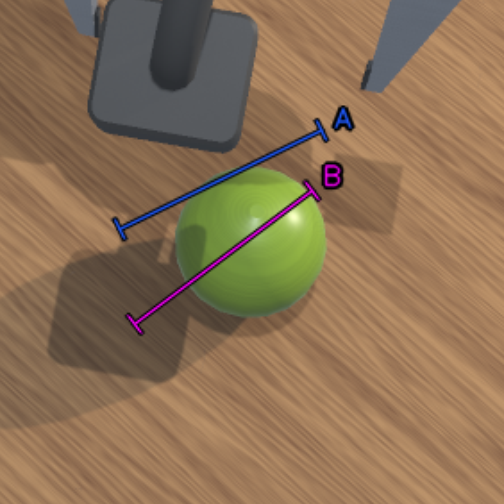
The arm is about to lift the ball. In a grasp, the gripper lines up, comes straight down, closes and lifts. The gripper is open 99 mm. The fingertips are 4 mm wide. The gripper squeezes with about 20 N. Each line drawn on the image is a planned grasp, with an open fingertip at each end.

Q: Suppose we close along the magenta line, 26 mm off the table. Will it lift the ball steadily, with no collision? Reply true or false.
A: true
